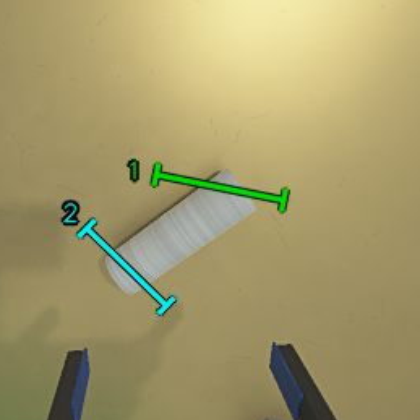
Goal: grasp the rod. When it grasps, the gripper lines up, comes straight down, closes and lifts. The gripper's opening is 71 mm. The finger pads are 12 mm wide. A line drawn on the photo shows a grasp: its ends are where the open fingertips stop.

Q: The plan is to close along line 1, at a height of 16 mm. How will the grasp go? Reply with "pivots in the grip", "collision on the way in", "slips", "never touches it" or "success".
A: slips
